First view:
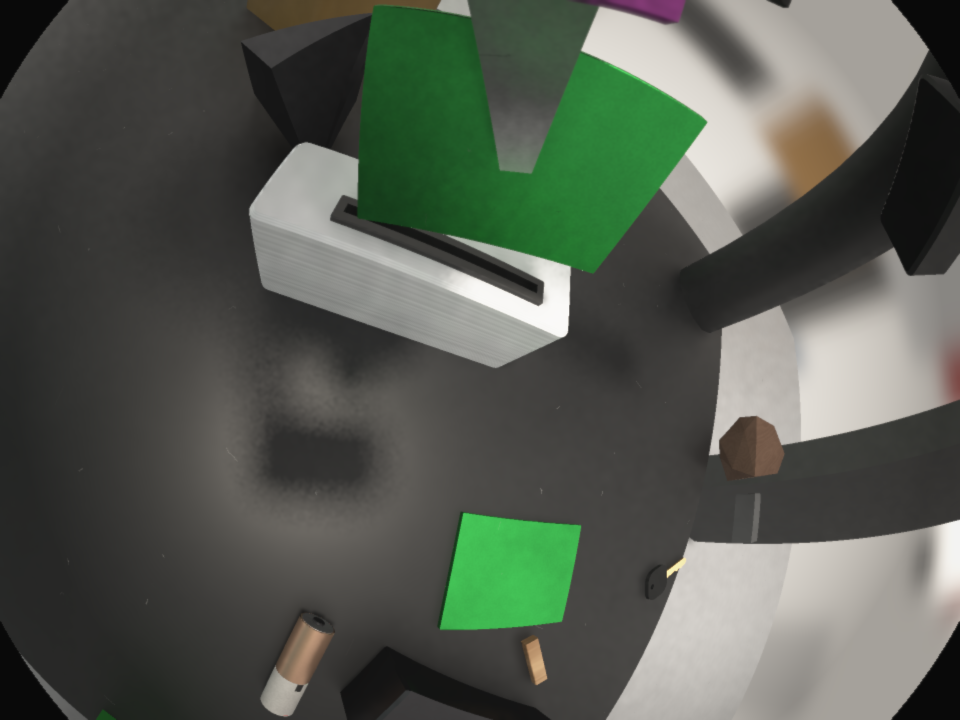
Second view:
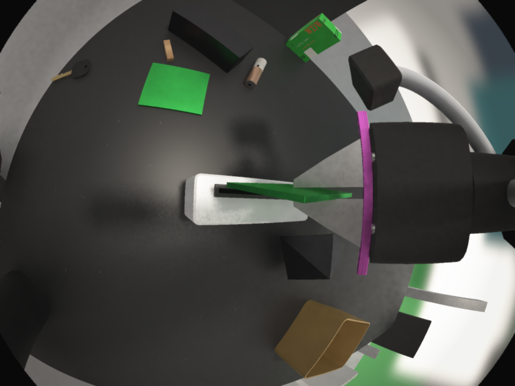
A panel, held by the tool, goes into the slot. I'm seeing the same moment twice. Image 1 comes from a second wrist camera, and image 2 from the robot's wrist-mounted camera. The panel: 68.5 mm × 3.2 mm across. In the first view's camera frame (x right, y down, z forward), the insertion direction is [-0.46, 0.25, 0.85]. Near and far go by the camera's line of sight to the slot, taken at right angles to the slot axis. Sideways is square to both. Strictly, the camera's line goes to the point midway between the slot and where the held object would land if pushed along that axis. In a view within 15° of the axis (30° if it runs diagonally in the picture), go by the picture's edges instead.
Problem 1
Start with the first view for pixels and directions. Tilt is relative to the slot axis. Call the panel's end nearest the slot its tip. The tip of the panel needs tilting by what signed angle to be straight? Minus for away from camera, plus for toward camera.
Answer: -2.8°
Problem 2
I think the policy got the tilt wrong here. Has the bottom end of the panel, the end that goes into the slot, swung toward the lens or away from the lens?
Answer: toward
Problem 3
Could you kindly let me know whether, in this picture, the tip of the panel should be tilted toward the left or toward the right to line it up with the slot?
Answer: The tip should be tilted toward the left.
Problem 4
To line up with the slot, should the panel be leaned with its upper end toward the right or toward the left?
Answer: Its upper end should be leaned toward the right.
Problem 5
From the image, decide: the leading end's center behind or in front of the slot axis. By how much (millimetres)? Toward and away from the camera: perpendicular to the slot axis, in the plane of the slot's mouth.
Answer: In front, 3.6 mm
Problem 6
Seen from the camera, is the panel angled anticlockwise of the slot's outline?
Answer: Yes
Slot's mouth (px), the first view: (447,248)
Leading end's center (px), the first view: (481,239)
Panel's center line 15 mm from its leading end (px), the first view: (497,197)
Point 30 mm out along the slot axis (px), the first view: (495,187)
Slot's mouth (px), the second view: (258,192)
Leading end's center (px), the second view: (264,185)
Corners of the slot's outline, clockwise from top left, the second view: (219,188), (290,192), (290,196), (218,193)
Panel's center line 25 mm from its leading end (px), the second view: (292,189)
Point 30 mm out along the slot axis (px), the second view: (281,192)
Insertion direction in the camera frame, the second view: [-0.51, 0.00, 0.86]
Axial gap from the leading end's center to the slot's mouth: 16.0 mm
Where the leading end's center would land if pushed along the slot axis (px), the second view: (254,185)
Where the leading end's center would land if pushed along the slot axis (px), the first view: (457,266)
